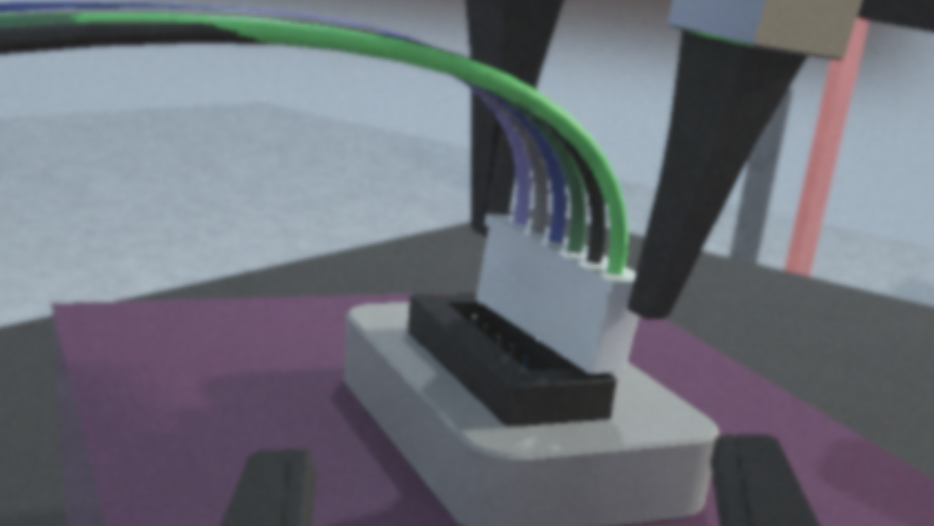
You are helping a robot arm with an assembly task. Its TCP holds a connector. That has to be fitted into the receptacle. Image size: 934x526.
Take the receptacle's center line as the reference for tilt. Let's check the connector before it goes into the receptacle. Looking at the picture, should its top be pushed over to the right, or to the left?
Left

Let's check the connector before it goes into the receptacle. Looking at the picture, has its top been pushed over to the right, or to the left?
Right

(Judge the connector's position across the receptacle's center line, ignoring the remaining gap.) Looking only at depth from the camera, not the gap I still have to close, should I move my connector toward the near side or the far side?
Toward the far side.

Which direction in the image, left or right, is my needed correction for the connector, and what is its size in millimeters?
Left, 7.6 mm

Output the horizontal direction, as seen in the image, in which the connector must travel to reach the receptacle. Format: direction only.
left

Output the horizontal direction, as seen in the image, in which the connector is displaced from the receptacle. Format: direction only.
right
